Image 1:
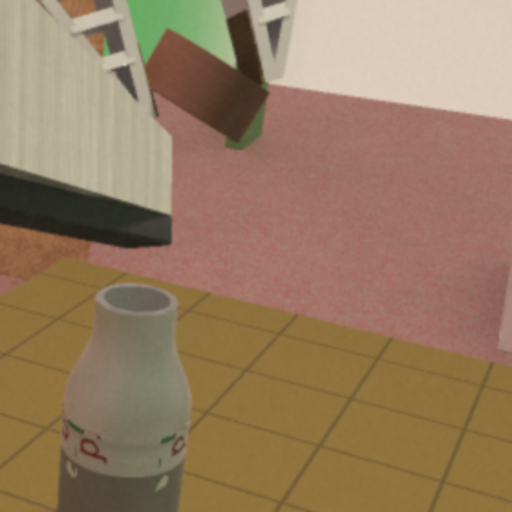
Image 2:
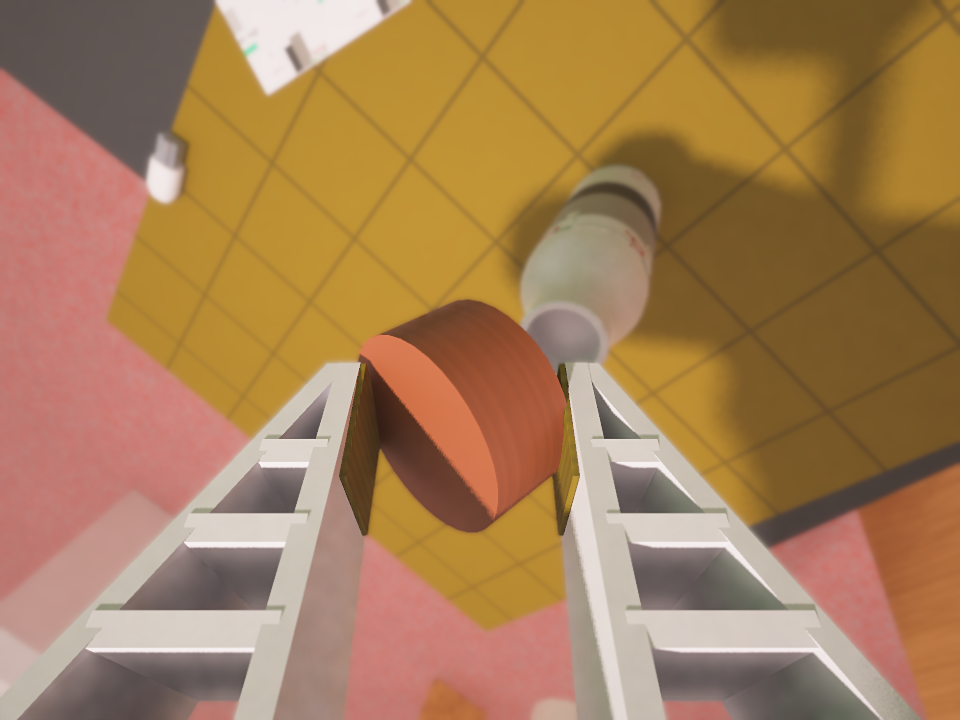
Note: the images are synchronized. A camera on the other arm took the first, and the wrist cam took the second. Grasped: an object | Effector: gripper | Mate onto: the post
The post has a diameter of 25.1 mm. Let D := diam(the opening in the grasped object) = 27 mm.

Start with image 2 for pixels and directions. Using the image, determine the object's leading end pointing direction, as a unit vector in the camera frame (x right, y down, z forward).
[0.72, -0.40, 0.57]

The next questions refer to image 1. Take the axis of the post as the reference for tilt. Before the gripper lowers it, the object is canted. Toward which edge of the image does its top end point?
Right

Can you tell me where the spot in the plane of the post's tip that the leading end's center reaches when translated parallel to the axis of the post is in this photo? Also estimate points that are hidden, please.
(163, 334)

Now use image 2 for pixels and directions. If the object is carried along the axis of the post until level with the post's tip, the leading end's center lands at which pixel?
(566, 251)

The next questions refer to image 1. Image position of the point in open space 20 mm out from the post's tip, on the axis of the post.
(142, 235)

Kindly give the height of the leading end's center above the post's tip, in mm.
62.1 mm

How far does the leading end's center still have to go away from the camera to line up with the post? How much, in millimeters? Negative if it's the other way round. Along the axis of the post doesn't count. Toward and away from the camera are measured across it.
+24.5

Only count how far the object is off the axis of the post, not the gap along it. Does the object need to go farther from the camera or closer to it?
Farther from the camera, by 24.5 mm.

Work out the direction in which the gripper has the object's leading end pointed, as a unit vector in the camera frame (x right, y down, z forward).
[-0.51, 0.82, 0.26]

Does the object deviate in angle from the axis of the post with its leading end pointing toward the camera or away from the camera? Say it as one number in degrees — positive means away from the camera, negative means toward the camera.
-11

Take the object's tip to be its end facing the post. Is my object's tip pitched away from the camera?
No.

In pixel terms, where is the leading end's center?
(187, 111)

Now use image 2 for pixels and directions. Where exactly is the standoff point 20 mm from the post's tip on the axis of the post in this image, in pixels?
(546, 383)

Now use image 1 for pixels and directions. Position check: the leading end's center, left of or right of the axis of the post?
Right

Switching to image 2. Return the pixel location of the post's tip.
(562, 343)

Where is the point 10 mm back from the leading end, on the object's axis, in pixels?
(444, 422)

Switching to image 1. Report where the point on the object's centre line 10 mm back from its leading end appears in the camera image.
(208, 76)

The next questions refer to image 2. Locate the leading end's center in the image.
(493, 392)

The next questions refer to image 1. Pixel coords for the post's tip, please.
(137, 298)
